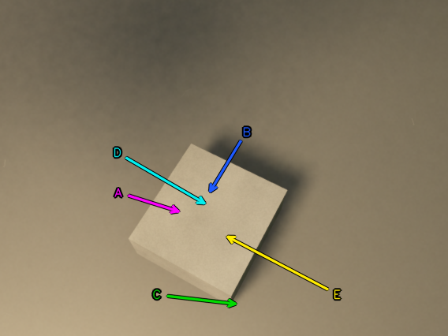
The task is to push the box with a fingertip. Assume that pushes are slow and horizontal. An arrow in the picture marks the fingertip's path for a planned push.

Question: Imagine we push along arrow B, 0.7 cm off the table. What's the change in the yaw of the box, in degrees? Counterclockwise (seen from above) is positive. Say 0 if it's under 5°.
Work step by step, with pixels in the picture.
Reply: The push goes from (240, 141) to (210, 191).
In the picture, it goes mostly down.
The center of mass is at (210, 222).
The push's line passes left of the center of mass.
Pushing down, left of the center of mass, turns it counterclockwise.
Answer: 23
